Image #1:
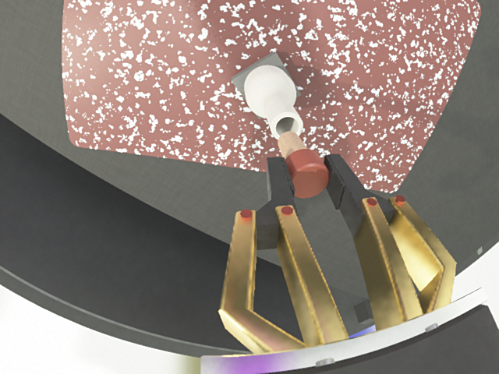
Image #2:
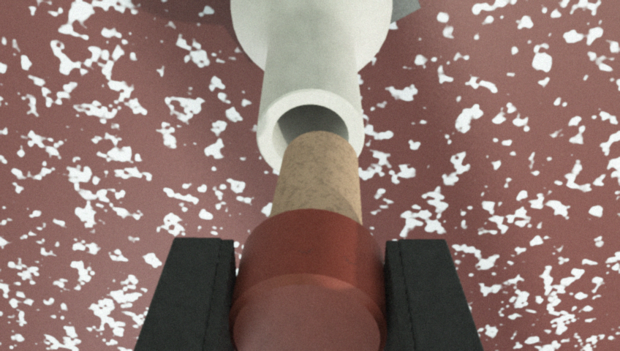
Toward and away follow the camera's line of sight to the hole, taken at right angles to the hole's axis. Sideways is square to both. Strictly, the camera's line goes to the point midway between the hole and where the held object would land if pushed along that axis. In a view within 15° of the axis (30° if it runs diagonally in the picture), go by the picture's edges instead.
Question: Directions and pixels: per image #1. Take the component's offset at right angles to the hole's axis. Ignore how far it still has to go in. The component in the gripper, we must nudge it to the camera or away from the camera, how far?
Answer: To the camera, 2.0 mm.
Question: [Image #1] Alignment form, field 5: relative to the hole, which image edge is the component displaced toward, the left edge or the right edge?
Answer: Left edge
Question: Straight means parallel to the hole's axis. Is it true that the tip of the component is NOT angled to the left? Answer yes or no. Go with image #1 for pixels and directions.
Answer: no
